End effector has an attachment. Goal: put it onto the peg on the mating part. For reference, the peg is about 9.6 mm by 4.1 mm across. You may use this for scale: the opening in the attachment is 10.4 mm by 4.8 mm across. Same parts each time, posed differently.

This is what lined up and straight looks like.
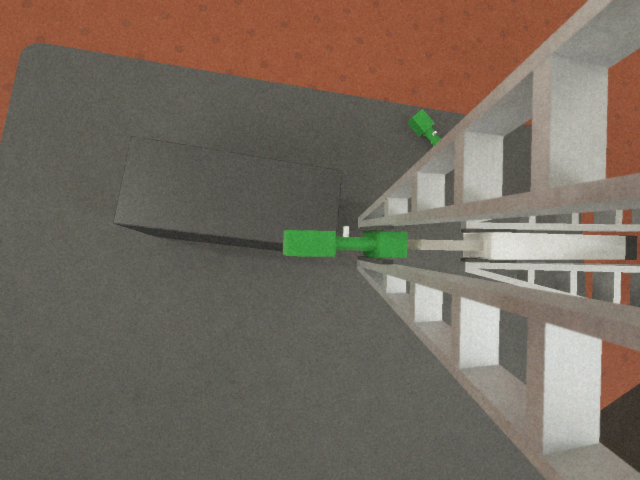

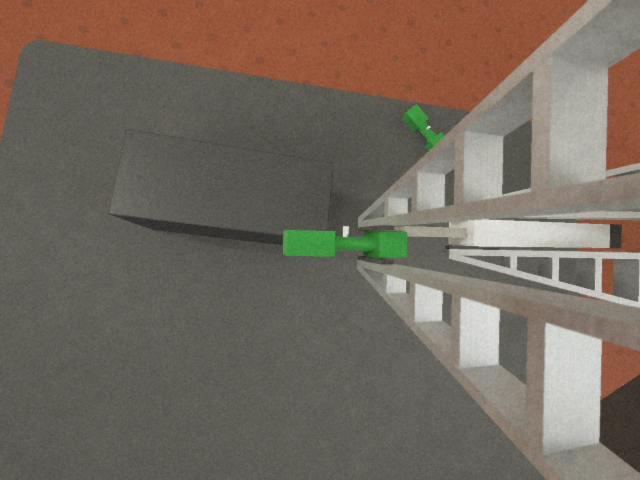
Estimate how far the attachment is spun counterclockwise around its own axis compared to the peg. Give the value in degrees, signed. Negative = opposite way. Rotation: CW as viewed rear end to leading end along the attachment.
0
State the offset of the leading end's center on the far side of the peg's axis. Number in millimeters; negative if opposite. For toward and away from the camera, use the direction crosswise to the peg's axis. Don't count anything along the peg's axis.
-4.1
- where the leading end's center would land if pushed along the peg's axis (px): (400, 244)

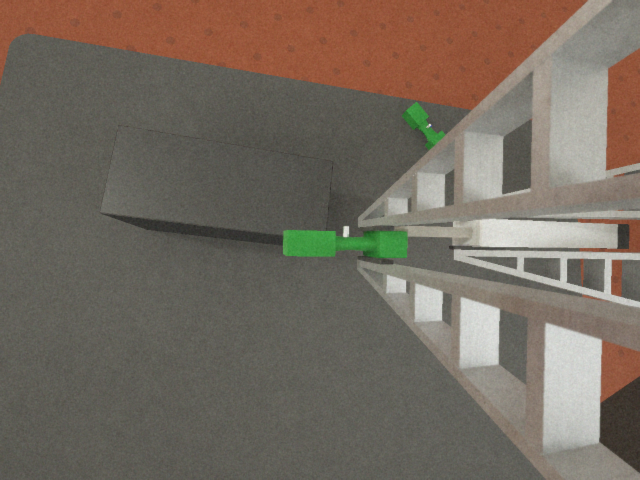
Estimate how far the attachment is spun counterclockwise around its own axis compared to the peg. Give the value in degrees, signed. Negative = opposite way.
0
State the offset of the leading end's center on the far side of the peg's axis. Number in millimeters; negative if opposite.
0.4
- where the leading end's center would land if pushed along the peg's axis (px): (398, 244)

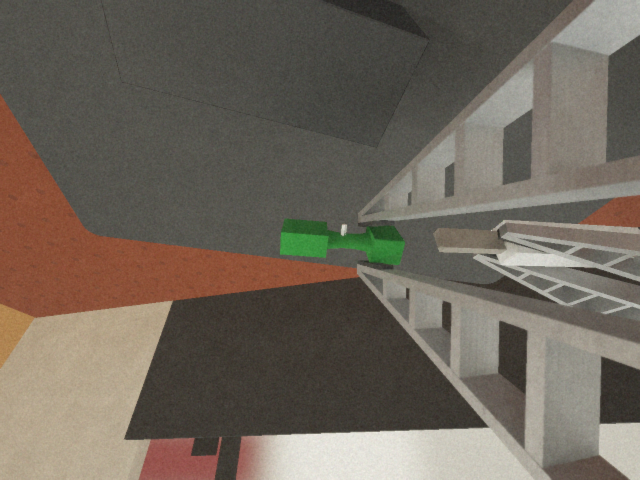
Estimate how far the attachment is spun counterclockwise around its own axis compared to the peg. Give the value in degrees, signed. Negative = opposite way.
33
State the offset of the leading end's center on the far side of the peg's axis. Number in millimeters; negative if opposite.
-4.2
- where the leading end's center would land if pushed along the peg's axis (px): (442, 246)

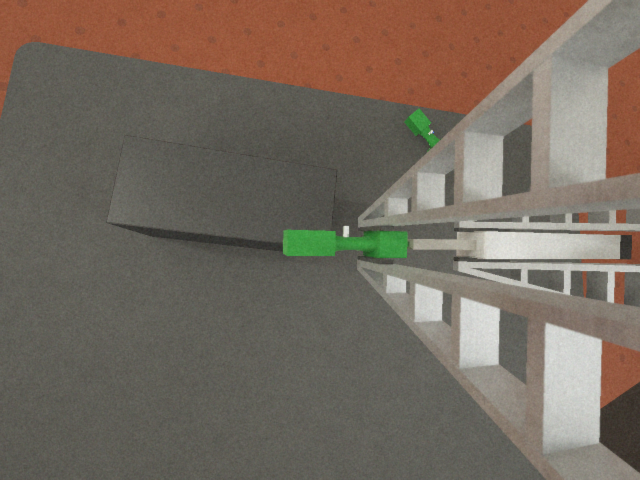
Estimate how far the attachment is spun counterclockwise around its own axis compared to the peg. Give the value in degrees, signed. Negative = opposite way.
0
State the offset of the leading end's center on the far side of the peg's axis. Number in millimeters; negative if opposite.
-0.2
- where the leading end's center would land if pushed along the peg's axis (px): (404, 244)

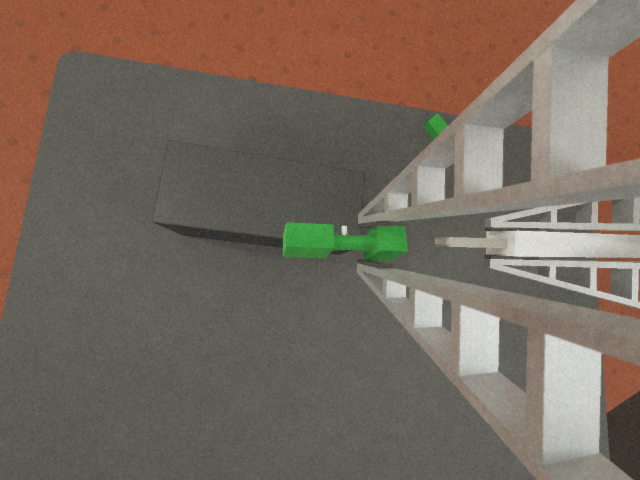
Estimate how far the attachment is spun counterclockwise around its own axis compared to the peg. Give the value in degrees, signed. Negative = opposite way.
19
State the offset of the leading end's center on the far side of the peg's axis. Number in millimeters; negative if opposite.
-4.6
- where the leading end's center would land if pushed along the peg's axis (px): (447, 245)
